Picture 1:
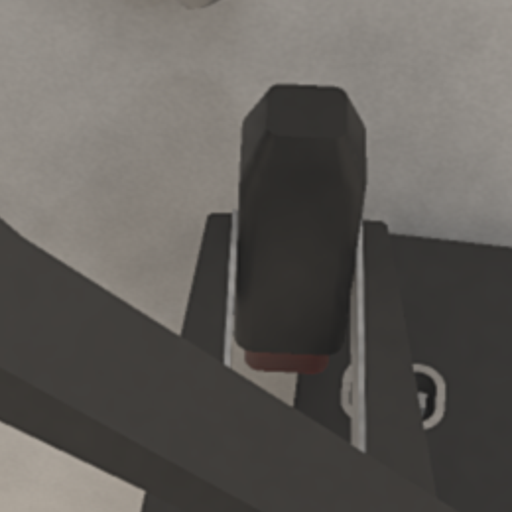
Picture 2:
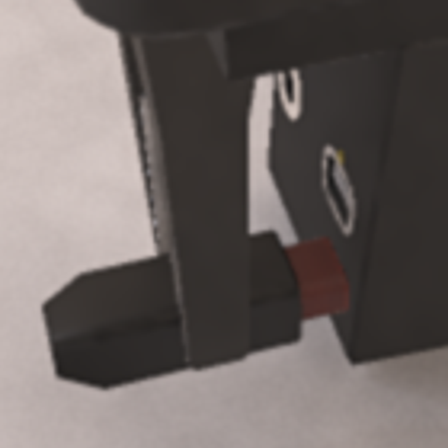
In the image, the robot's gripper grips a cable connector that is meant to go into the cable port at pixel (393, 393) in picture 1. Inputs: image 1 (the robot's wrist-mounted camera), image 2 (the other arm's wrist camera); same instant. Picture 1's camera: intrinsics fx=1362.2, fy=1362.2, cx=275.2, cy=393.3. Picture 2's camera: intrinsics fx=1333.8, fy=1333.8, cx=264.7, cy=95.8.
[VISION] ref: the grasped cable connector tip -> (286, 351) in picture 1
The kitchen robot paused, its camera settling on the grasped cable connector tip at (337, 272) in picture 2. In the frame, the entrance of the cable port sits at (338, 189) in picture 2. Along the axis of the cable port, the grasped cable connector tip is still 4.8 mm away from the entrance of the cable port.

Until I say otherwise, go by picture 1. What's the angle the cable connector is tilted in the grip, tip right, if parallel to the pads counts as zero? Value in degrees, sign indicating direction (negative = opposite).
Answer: 0.0
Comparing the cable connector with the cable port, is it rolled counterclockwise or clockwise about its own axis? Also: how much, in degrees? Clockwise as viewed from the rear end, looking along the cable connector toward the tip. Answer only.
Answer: counterclockwise, 5.0°
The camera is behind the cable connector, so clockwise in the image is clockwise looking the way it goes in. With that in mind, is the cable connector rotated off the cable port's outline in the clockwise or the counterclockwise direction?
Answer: It's rotated off in the counterclockwise direction.
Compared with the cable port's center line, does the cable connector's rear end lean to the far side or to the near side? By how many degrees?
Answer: far side, 4.8°
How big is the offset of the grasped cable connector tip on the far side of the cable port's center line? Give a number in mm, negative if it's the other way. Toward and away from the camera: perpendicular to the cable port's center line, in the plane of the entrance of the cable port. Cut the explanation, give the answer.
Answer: 1.2
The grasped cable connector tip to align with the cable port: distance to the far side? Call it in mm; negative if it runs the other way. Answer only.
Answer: -1.2
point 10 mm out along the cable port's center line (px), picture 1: (402, 352)
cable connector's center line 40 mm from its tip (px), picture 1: (306, 118)
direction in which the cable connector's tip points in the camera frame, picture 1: [-0.05, 0.57, 0.82]
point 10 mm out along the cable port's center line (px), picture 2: (273, 200)
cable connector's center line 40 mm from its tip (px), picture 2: (56, 339)
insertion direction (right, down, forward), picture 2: [0.96, -0.14, 0.25]
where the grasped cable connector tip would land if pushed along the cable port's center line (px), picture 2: (369, 267)
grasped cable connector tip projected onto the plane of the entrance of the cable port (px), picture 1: (284, 370)
